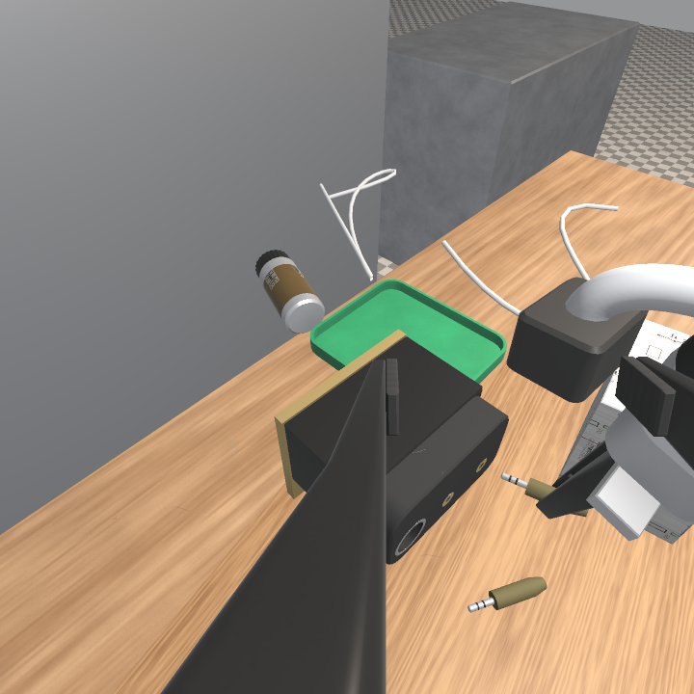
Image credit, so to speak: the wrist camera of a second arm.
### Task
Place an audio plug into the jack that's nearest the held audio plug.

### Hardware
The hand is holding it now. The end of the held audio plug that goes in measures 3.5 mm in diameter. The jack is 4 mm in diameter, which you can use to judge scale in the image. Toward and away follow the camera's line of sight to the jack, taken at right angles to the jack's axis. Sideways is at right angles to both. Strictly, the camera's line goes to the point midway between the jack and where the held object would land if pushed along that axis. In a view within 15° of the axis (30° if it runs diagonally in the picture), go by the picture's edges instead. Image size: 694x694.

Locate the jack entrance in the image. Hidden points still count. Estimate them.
x=481, y=465

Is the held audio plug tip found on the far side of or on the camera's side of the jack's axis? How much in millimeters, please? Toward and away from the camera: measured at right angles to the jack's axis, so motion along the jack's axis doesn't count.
Unclear from this view: somewhere between 6 mm to the camera's side and 6 mm to the far side. I'd look again from closer, or from another side.

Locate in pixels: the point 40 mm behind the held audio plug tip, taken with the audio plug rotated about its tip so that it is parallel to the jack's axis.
x=570, y=527

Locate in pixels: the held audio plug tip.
x=501, y=475

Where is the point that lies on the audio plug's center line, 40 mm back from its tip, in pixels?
x=580, y=508

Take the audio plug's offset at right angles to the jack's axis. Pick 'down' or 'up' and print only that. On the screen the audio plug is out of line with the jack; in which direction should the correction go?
down

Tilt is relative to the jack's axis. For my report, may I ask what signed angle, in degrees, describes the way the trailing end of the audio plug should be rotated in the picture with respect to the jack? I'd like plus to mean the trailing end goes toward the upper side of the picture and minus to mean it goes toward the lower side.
-15°

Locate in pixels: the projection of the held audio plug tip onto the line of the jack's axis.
x=498, y=478

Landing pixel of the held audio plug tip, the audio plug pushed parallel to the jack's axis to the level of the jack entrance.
x=484, y=462

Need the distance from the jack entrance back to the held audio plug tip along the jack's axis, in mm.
11 mm
